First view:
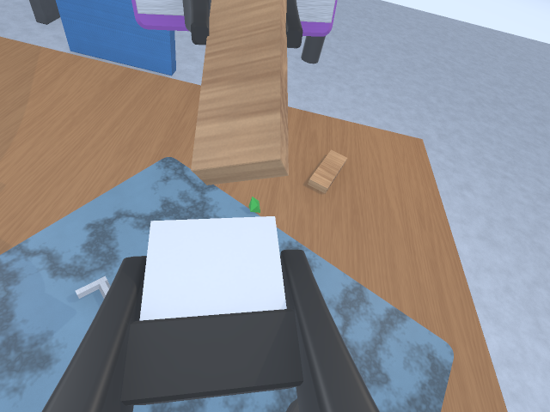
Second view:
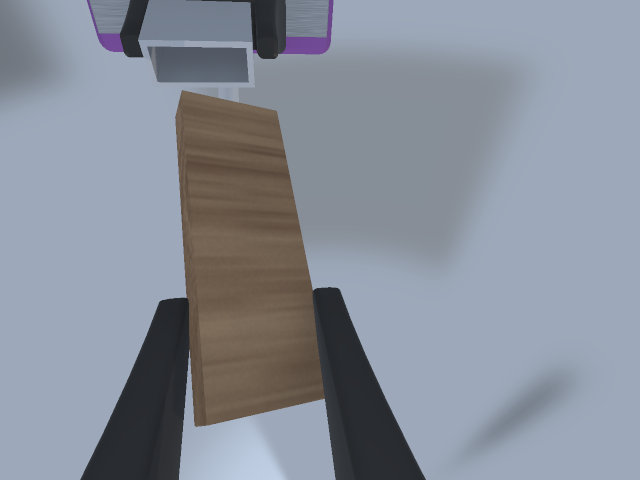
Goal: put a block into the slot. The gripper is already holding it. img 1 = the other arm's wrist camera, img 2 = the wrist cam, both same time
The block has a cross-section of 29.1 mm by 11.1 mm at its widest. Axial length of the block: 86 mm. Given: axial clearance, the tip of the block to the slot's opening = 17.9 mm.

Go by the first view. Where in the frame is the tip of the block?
(240, 173)

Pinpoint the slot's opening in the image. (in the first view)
(215, 231)

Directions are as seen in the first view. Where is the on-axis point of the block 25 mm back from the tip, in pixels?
(243, 110)

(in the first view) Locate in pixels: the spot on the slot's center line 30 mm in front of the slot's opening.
(215, 155)

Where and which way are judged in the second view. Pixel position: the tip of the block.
(227, 113)

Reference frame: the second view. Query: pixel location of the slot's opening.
(200, 65)

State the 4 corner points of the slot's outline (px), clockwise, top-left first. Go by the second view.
(146, 46), (246, 47), (248, 82), (157, 82)

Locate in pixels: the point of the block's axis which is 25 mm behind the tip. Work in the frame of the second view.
(236, 180)

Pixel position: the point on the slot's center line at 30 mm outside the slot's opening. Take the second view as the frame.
(195, 126)

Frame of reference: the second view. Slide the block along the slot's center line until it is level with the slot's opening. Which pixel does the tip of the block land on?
(227, 79)

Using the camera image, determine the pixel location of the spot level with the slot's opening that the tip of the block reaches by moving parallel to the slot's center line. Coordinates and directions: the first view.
(243, 222)

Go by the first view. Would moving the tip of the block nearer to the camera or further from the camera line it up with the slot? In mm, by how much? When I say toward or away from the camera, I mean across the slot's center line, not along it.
4.8 mm further

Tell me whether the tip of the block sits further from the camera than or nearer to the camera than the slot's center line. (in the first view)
nearer

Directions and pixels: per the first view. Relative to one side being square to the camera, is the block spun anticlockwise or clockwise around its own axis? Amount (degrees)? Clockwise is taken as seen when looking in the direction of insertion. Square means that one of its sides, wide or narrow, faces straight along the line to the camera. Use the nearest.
22.1 deg clockwise

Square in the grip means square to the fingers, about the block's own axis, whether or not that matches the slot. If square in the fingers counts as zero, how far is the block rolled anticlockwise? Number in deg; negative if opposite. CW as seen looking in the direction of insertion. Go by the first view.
-22.3

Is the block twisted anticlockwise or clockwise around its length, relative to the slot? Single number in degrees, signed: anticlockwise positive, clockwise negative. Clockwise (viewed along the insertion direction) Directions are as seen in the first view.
-21.8

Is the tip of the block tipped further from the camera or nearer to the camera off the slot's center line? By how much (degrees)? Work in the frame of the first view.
10.0 deg further
